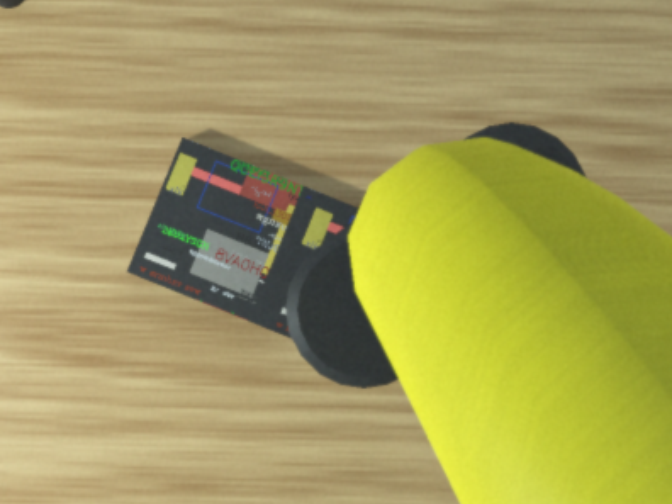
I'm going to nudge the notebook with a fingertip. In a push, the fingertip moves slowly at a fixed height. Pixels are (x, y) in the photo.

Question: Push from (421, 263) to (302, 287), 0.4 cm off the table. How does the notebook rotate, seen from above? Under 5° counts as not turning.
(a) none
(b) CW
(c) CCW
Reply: b
